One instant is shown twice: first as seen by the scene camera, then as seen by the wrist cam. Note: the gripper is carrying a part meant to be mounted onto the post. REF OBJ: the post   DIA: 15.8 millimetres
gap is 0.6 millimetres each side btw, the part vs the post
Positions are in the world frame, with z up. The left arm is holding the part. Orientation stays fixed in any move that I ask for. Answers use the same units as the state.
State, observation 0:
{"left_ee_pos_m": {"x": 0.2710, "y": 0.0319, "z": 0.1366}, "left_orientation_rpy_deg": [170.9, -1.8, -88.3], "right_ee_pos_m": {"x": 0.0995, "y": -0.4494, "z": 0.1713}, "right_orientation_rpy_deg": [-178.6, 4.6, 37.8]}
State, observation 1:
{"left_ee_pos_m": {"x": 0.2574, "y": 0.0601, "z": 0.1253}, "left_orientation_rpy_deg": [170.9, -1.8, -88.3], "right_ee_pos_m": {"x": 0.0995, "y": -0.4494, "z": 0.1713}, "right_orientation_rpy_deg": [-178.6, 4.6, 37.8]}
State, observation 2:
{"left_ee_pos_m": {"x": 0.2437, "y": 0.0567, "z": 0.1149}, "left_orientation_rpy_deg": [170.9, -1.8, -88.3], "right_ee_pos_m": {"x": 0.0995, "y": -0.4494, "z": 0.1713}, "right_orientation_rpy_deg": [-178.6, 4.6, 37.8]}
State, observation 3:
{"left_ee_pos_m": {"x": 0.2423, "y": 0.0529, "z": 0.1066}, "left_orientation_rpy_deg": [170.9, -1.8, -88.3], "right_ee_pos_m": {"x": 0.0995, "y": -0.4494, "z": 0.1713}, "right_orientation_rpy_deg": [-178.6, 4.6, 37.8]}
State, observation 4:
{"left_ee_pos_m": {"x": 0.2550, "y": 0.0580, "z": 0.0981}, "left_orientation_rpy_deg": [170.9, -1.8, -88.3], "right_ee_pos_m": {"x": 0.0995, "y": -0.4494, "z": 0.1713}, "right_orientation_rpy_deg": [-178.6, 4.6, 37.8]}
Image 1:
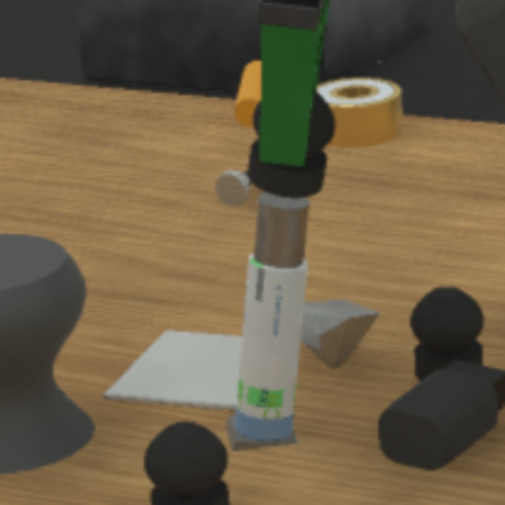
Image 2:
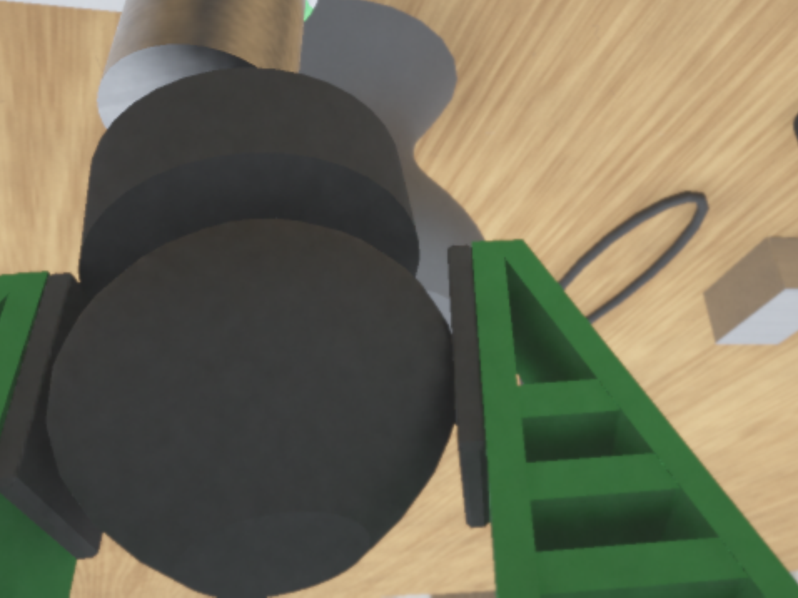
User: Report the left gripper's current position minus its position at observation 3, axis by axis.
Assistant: {"x": 0.0127, "y": 0.0051, "z": -0.0085}
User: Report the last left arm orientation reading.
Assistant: [170.9, -1.8, -88.3]
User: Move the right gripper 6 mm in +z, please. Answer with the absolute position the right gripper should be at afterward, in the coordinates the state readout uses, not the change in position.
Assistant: {"x": 0.0995, "y": -0.4494, "z": 0.1773}
